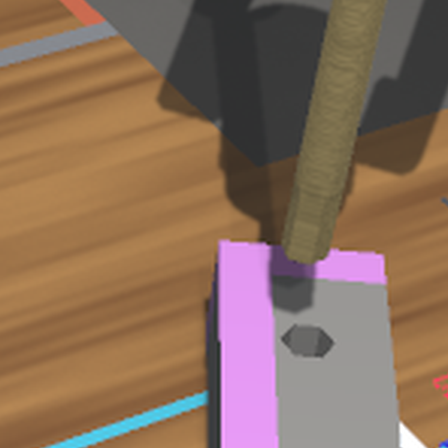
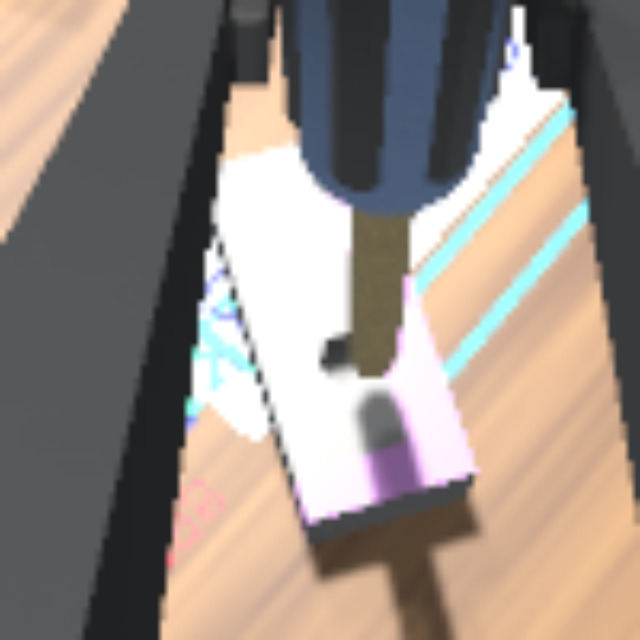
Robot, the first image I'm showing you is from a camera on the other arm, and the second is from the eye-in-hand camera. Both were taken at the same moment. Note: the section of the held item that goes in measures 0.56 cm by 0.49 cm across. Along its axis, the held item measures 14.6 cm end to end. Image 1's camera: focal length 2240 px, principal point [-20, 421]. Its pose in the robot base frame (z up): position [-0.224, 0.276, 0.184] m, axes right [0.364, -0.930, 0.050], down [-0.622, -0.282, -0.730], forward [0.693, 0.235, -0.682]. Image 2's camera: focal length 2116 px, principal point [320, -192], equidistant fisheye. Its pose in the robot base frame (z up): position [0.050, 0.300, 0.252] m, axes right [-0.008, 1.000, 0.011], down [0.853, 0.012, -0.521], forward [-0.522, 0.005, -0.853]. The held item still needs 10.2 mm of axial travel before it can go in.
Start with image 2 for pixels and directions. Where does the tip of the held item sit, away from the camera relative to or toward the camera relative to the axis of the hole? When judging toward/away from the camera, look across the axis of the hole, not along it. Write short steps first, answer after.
Image 2: tip at [373, 357], hole at [345, 357]
Image 1: tip at [304, 252], hole at [307, 341]
Let g be the gap along the axis, d the offset away from image 2's camera, and s the offset to the right in image 2
s ≈ 3.1 mm
In image 2 it looks 0.3 mm out along the axis: 0.29 g + 0.96 d - 0.02 s = 0.3
In image 1 it looks 9.9 mm out along the axis: 0.77 g - 0.62 d + 0.15 s = 9.9
Solving: g = 10.1 mm, d = -2.7 mm
Final answer: Toward
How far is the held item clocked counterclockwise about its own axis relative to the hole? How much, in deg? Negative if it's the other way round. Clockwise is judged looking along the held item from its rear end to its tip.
-18
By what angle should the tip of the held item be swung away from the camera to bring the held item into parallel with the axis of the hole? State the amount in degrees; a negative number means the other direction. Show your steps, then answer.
Tip at [373, 357]
50 mm back along its center line: [382, 224]
If it were straight, that would be at [391, 199]
The difference has a component of 25.5 px toward the camera
At about 10.36 px/mm, that's 25.5 / 10.36 = 2.5 mm
Its rear end leans asin(2.5 / 50) = 3° that way, so its tip points away from the camera
Final answer: -3
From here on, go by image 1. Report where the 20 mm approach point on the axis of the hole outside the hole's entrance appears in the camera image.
[334, 205]
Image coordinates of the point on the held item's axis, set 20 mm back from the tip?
[336, 106]
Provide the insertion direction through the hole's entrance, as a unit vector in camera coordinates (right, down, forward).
[-0.05, 0.73, 0.68]
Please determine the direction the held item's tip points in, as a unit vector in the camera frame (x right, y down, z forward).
[-0.08, 0.75, 0.65]
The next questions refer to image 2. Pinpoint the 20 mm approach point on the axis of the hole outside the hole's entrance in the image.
[349, 305]
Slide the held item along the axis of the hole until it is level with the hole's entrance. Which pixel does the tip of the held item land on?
[370, 382]
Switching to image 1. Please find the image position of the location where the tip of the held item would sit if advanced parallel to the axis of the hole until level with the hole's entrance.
[291, 319]
